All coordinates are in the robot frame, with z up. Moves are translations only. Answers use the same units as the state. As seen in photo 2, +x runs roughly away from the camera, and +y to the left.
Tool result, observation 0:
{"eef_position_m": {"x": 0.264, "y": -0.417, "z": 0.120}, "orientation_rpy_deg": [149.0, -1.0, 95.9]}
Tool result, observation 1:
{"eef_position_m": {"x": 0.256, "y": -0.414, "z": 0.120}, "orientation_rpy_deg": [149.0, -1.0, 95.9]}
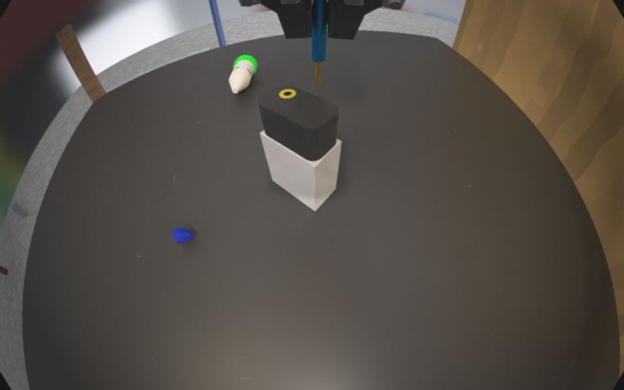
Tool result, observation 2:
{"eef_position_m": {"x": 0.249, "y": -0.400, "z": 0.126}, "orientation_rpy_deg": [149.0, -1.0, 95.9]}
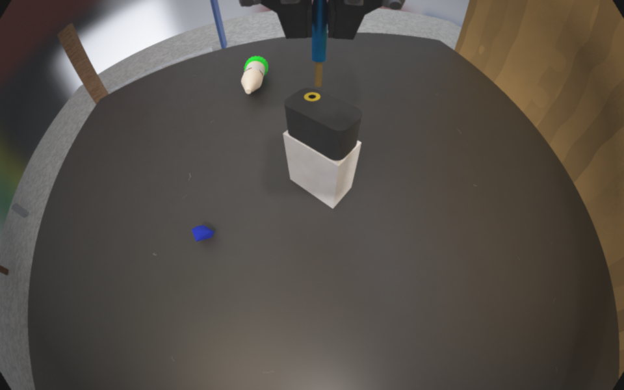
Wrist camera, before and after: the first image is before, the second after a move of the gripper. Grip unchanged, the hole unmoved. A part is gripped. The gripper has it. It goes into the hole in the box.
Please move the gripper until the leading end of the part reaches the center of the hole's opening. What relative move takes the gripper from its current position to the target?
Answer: {"x": 0.001, "y": 0.004, "z": -0.008}
